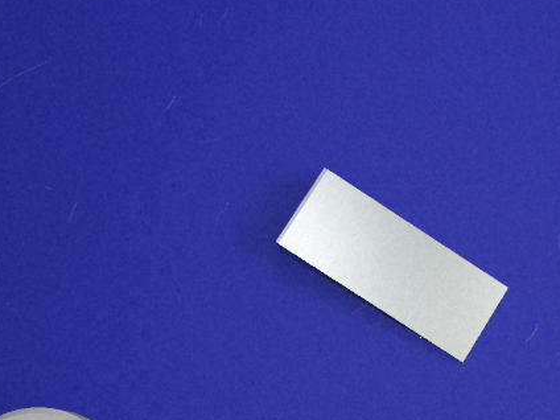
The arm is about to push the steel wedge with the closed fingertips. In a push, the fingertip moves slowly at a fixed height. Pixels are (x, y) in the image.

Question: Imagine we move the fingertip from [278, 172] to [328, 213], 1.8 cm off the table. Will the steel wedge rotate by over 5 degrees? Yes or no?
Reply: No

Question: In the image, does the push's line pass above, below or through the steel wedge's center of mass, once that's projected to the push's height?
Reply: Through it
